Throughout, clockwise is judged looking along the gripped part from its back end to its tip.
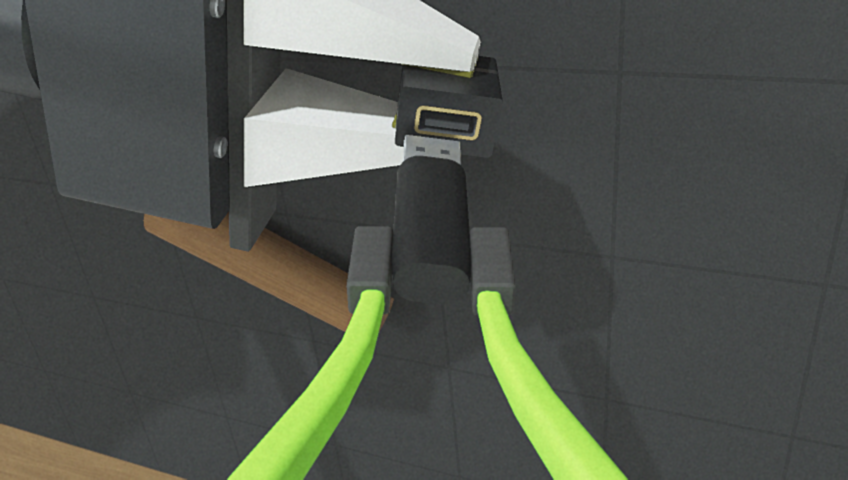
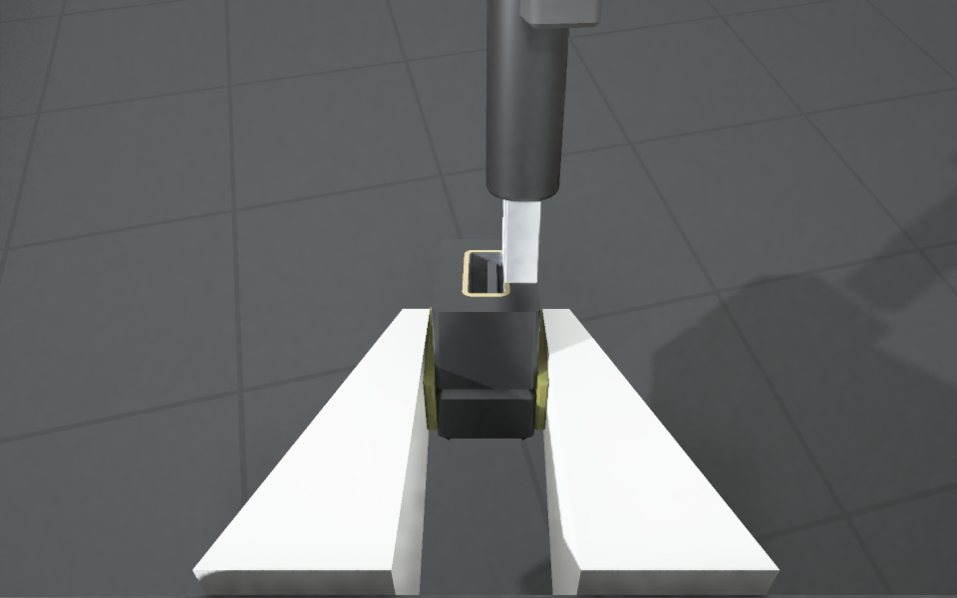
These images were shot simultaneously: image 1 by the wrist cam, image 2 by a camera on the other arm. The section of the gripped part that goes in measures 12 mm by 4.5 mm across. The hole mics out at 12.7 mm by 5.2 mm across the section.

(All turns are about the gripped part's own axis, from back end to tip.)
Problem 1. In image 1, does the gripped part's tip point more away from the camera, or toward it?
away

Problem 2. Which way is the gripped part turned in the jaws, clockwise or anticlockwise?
clockwise

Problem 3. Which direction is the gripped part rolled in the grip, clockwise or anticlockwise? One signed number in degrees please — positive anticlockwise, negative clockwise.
-8

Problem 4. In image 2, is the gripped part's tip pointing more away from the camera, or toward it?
away
